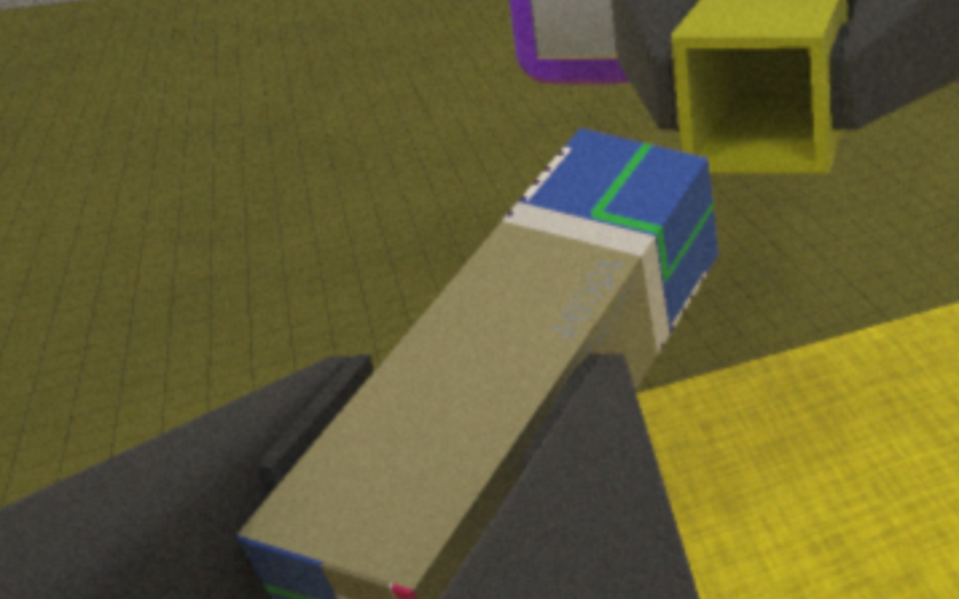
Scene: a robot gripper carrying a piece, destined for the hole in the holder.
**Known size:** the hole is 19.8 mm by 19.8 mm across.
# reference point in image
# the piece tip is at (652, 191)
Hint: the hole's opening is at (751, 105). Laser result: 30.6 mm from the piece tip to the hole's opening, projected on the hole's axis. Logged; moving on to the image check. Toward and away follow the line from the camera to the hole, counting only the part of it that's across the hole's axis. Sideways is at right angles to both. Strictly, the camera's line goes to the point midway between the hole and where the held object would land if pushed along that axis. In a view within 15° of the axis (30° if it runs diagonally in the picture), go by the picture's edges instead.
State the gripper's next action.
Swing the piece's back end 4 deg to the right and 23 deg toward the viewer, pivoting on its tip. Twist it 6 deg anticlockwise, as seen from its back end. Shift the piece 6 mm to the right and 4 mm toward the viewer. Then guide it straight in.
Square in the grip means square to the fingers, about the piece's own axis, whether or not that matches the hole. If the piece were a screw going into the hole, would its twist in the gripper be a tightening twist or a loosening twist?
It would be a tightening twist of 4 degrees.
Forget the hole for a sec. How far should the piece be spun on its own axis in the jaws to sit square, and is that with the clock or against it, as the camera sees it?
4 degrees against the clock
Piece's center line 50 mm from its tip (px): (412, 526)
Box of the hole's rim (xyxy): [685, 47, 815, 162]
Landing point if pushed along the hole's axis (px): (704, 108)
